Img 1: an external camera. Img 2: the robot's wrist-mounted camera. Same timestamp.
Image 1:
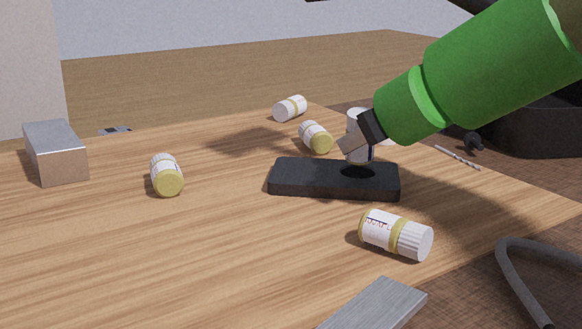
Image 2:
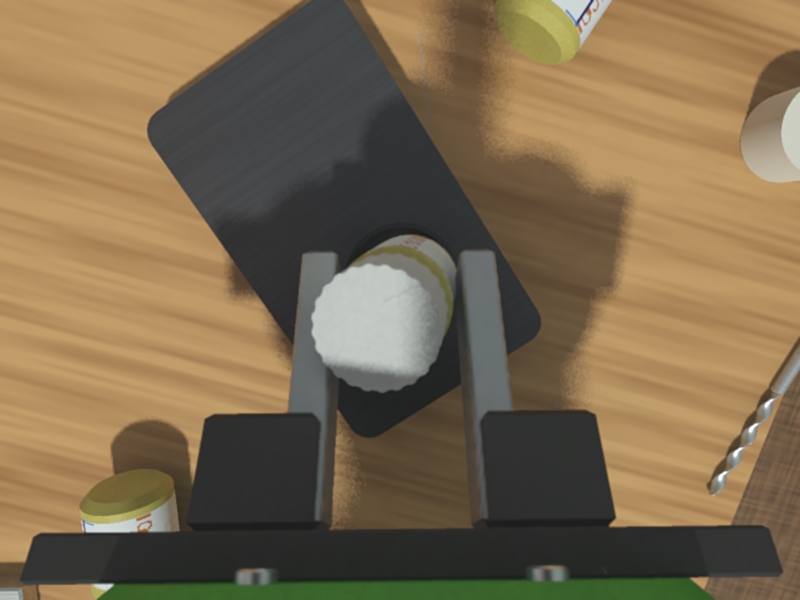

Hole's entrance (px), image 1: [357, 171]
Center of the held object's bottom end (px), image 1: [359, 159]
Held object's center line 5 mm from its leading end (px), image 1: [359, 154]
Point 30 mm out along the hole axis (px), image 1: [360, 132]
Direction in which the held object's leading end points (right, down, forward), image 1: [0.03, 0.85, 0.53]
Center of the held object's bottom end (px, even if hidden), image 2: [411, 280]
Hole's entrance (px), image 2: [402, 280]
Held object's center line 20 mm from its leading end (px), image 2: [396, 301]
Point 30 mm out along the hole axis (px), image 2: [403, 297]
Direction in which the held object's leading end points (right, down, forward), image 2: [0.16, -0.23, 0.96]
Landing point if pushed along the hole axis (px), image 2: [410, 277]
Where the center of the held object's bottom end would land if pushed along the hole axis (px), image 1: [358, 170]
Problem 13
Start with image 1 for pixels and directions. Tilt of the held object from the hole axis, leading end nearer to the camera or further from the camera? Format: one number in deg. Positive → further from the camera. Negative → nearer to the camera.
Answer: 11
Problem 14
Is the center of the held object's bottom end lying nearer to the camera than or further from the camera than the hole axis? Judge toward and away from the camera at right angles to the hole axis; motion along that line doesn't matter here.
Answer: Further
